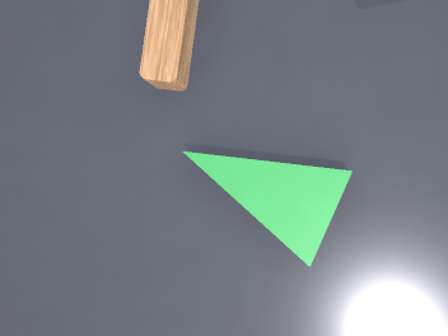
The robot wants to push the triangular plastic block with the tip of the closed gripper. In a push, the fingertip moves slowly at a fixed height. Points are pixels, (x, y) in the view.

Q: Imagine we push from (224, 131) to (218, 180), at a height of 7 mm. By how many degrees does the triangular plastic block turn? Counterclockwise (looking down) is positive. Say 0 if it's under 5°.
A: 15
